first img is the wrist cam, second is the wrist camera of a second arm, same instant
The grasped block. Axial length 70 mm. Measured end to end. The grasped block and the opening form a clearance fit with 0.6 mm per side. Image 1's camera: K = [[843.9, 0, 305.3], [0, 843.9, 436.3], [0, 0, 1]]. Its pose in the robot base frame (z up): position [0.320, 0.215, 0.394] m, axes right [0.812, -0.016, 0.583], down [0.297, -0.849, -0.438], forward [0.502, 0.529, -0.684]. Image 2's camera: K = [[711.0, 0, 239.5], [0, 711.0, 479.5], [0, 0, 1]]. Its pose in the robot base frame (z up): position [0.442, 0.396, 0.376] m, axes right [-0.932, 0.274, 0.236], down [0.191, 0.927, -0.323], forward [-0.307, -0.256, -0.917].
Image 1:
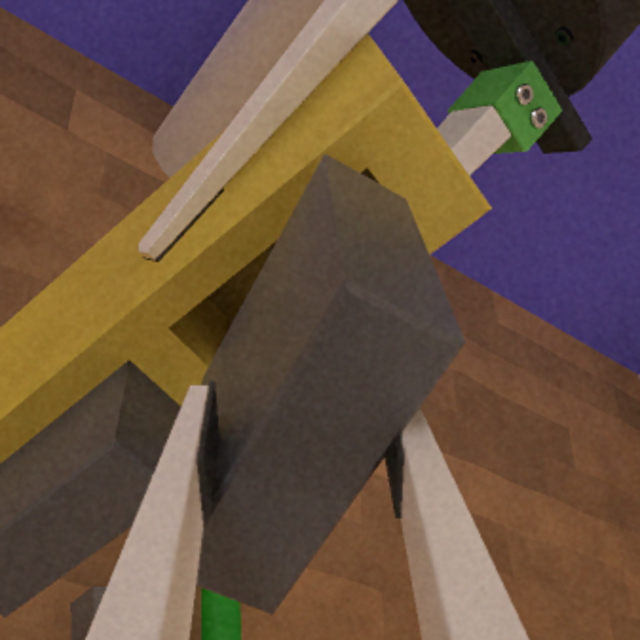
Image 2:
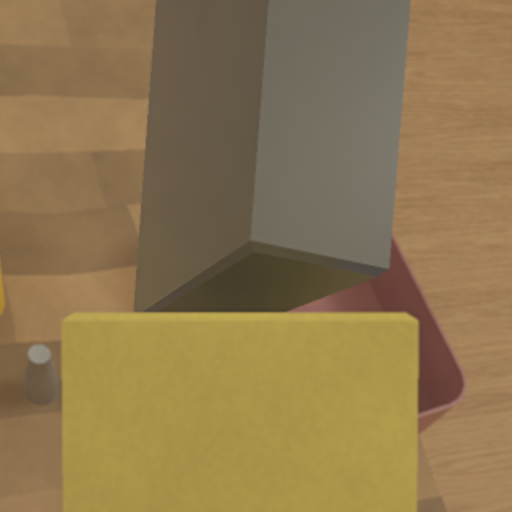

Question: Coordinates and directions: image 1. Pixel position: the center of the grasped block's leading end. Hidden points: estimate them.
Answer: [298, 291]
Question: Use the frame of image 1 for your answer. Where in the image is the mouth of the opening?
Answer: [291, 283]
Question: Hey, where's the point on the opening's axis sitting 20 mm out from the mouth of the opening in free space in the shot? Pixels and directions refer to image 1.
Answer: [297, 323]
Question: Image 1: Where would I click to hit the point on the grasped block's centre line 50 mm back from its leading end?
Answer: [302, 404]
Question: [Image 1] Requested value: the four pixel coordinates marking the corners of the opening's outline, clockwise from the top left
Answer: [167, 328], [367, 167], [421, 237], [226, 384]
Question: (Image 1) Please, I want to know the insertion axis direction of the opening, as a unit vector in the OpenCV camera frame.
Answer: [-0.07, -0.57, 0.82]
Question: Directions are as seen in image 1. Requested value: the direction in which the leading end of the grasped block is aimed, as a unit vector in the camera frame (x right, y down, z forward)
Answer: [-0.02, -0.53, 0.85]
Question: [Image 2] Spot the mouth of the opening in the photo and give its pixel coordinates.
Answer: [226, 367]
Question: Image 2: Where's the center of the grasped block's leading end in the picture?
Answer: [234, 304]
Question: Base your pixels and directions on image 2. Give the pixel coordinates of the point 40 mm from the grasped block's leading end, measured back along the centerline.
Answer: [253, 52]
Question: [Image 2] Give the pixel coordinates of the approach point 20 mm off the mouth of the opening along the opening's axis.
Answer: [226, 244]
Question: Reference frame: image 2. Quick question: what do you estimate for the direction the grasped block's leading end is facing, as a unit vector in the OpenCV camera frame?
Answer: [-0.08, 1.00, 0.02]
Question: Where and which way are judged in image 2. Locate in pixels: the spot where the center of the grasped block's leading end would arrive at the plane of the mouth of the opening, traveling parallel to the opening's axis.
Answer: [234, 365]
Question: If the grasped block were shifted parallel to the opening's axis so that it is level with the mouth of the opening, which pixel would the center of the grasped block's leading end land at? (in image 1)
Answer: [295, 273]
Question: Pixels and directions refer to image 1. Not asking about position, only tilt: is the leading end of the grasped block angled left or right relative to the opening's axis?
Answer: Right
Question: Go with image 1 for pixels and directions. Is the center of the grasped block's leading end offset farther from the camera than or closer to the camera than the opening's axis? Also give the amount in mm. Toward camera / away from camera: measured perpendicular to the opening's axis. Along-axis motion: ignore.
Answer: Closer, 2 mm
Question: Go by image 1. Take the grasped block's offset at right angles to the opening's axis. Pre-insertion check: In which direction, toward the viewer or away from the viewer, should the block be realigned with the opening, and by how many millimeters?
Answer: Away from the viewer, 2 mm
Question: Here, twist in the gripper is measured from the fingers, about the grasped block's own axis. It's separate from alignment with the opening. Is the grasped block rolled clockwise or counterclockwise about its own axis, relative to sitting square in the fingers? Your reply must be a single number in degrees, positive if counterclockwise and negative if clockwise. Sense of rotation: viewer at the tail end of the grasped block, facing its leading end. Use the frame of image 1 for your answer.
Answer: -30
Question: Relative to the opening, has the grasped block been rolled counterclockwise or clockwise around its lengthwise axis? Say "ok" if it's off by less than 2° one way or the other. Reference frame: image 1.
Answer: Counterclockwise
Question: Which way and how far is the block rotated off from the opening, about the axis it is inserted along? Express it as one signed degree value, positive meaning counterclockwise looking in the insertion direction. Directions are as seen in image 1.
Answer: +22°
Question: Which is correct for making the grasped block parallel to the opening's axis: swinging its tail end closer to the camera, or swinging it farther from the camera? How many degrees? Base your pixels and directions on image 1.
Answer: Farther, 3°
